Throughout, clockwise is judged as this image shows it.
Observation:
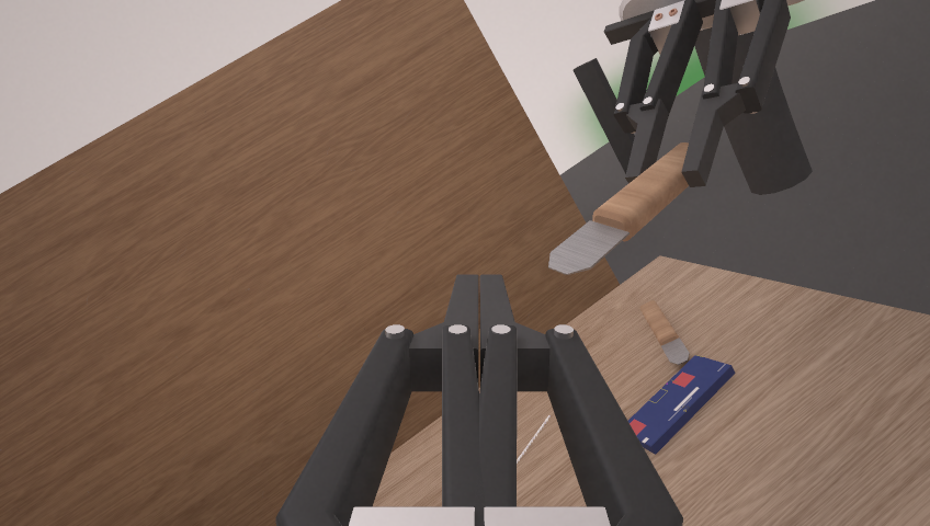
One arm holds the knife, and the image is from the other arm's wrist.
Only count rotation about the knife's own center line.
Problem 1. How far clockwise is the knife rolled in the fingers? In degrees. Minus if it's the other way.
+16
